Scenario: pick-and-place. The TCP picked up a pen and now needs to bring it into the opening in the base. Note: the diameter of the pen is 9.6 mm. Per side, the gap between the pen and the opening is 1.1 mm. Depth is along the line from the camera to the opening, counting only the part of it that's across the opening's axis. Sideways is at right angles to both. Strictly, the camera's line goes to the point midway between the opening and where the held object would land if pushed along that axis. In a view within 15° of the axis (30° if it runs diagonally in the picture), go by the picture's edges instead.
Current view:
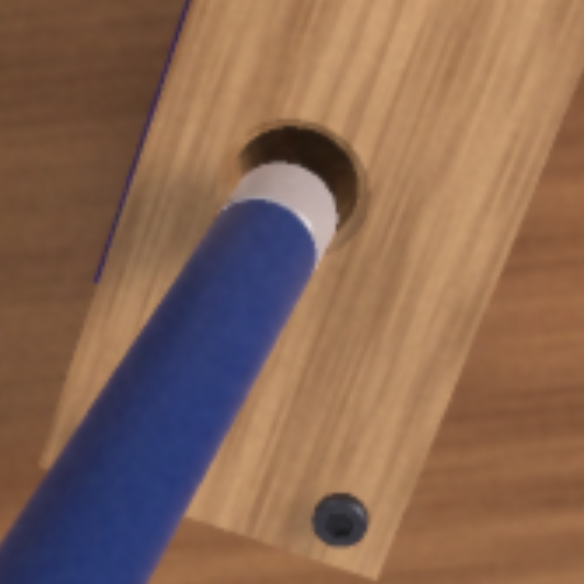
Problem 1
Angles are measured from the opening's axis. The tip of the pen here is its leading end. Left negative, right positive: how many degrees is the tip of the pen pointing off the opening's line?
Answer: 5°
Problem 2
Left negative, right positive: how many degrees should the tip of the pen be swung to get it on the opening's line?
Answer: -5°
